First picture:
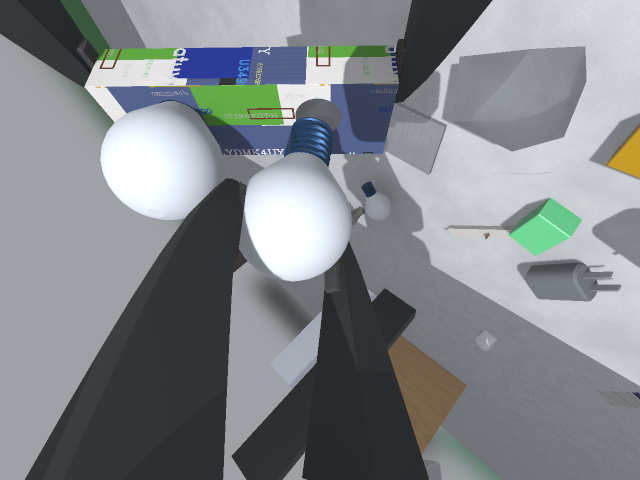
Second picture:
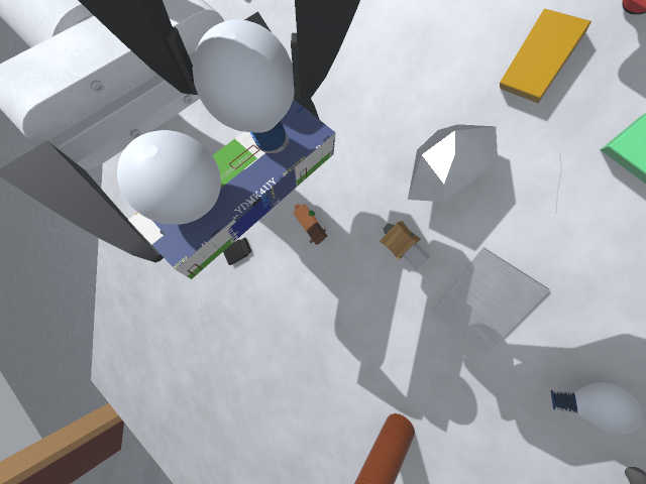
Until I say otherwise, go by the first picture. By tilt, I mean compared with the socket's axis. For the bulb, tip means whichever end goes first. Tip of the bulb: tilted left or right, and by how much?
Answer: Right by 8.2°
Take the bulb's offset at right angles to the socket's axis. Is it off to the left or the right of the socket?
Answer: left
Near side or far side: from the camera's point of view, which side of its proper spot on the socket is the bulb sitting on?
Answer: Far side
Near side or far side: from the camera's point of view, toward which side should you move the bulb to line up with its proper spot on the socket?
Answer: Near side
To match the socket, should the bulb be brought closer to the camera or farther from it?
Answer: Closer
